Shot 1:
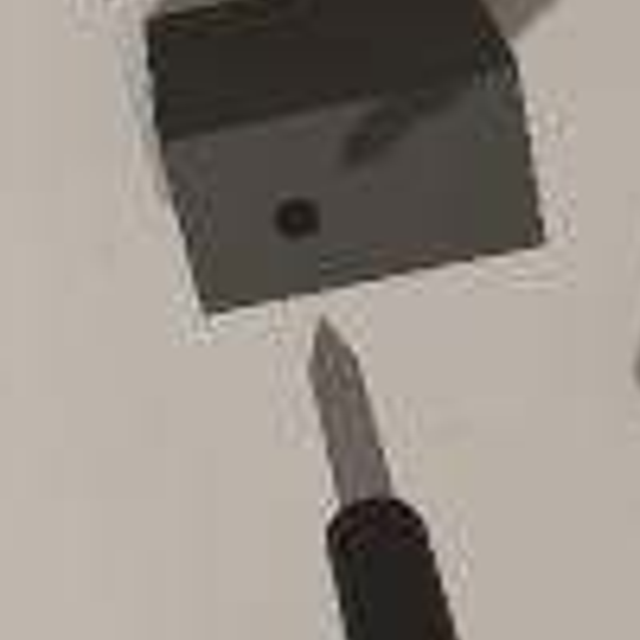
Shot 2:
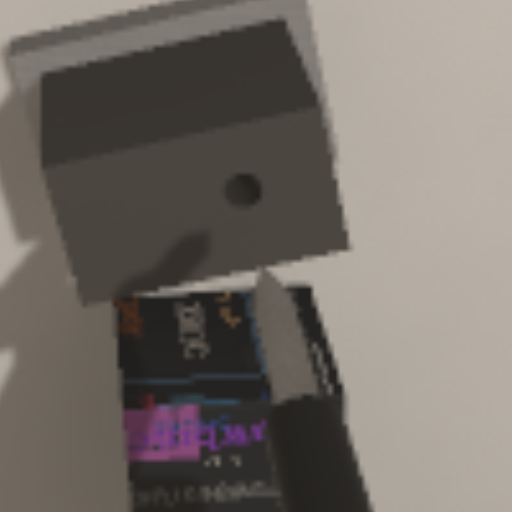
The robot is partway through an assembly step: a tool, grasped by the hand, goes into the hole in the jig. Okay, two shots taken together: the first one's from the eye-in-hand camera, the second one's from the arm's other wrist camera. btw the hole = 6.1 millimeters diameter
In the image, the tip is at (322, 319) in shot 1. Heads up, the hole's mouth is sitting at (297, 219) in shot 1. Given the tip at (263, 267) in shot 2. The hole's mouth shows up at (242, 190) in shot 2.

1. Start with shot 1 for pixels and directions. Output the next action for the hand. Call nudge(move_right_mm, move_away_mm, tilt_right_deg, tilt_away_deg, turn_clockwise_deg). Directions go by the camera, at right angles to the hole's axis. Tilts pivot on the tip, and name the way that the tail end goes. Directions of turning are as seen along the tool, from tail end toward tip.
nudge(-0.1, 0.2, 0, 0, 0)
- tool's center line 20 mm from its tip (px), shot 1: (353, 445)
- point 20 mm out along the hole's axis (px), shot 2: (263, 266)
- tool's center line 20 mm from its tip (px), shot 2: (287, 360)
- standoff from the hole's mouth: 19.8 mm
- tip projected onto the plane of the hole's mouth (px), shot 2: (242, 192)
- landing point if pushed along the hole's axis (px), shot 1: (297, 217)
